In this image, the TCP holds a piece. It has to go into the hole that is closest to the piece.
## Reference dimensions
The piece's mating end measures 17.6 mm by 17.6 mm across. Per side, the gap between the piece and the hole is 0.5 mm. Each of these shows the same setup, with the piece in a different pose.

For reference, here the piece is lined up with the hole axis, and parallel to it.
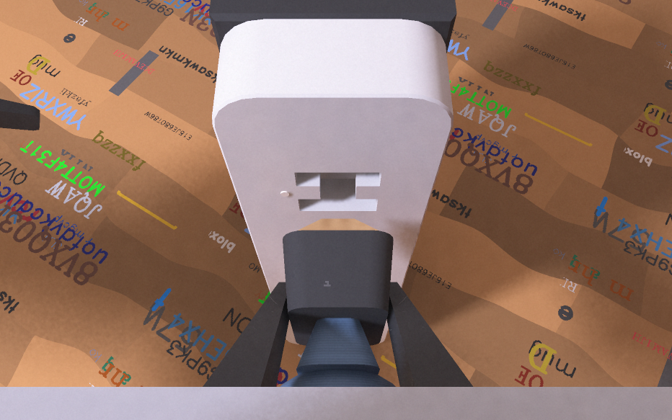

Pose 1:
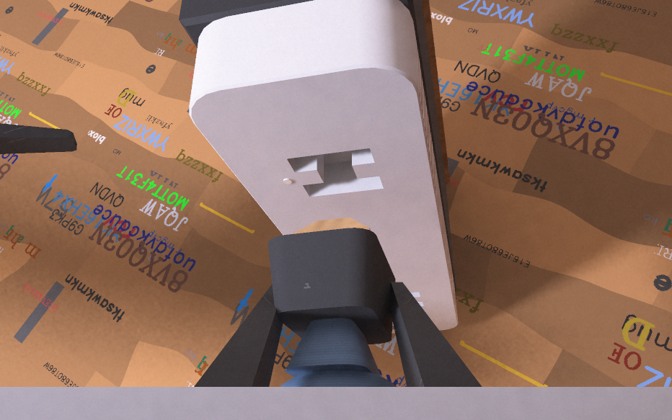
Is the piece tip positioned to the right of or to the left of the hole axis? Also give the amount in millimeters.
0 mm

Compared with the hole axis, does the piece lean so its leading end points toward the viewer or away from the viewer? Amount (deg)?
0°

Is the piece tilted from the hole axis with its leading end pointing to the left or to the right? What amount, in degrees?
left, 1°

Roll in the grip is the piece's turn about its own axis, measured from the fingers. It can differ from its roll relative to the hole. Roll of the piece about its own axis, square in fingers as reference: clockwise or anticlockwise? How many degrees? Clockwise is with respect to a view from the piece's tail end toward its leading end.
anticlockwise, 13°

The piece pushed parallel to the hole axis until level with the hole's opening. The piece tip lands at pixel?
(336, 174)

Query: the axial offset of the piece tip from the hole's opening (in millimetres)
13 mm

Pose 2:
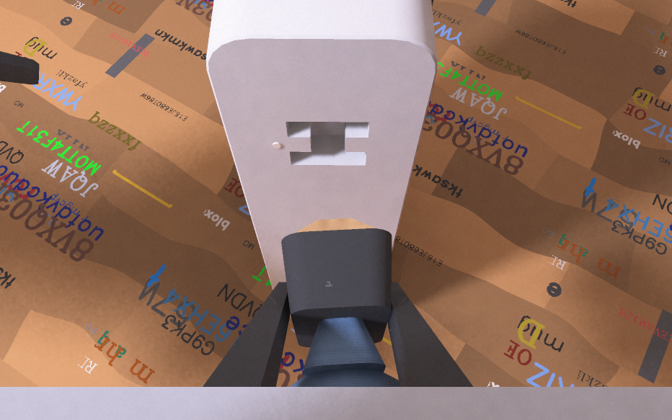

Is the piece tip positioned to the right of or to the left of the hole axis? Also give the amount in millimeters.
right, 2 mm

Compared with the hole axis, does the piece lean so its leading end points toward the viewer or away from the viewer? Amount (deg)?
0°

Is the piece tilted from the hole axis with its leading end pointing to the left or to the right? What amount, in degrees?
left, 3°

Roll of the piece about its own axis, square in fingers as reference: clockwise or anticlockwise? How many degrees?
0°

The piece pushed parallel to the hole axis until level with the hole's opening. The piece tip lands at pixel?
(334, 147)

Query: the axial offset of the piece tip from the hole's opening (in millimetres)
21 mm
